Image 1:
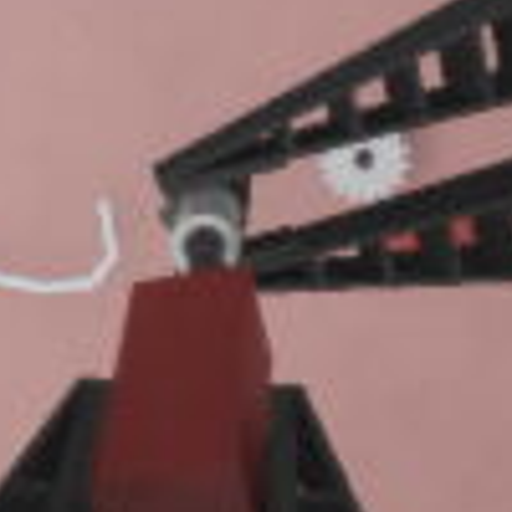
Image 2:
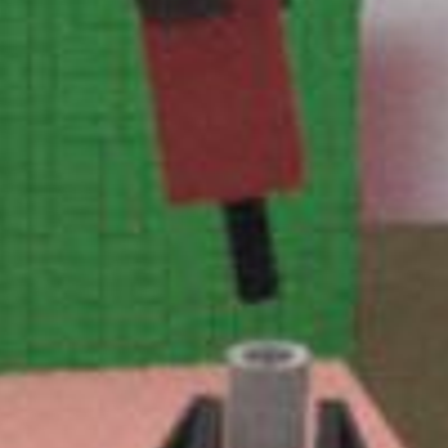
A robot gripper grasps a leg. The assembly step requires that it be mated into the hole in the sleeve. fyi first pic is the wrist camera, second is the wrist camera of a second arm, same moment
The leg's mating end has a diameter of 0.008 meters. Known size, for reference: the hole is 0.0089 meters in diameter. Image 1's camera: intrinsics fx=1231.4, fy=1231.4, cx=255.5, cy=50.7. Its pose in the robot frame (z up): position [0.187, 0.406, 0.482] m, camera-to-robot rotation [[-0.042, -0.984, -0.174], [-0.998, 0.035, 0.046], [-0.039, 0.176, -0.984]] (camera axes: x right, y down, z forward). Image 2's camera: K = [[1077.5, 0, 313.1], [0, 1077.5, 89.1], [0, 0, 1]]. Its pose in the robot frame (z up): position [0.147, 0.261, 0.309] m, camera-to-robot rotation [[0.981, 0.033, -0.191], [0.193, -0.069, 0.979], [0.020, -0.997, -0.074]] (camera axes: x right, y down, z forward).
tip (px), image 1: (207, 270)
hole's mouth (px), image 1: (204, 247)
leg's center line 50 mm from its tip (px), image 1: (189, 443)
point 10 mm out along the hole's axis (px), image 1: (201, 264)
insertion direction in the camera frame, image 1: [0.02, -0.17, 0.98]
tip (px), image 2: (259, 298)
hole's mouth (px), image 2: (268, 354)
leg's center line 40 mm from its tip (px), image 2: (219, 54)
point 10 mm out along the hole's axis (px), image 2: (269, 295)
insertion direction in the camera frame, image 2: [-0.02, 1.00, 0.09]
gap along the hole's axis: 9.7 mm
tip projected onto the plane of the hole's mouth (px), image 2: (258, 356)
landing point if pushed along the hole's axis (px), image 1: (210, 253)

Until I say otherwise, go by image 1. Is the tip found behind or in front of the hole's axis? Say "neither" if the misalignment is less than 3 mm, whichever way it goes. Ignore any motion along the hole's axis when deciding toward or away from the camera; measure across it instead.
neither

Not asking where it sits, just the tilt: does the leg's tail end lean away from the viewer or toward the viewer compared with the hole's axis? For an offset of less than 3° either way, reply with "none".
away

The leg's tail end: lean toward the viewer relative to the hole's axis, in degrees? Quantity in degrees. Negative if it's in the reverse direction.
-10
